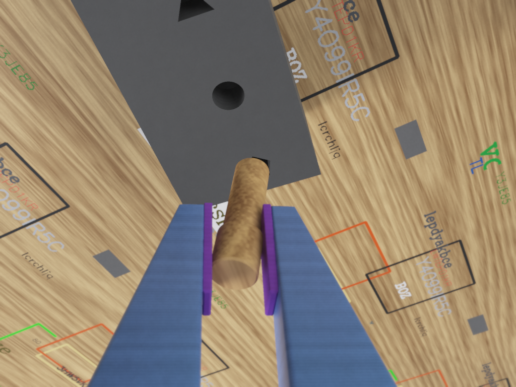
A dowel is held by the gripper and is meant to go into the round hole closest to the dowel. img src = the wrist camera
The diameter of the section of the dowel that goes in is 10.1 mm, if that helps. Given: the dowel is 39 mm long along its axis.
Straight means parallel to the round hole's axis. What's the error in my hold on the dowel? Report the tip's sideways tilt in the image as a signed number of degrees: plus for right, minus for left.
10.9°
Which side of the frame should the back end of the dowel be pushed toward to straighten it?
Right
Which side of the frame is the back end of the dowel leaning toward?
Left
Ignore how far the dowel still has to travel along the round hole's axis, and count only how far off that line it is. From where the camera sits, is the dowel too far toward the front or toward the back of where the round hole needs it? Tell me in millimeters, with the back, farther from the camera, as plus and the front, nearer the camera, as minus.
+7 mm
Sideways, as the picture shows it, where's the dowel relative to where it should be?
Too far right
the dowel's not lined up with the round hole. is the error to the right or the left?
to the right
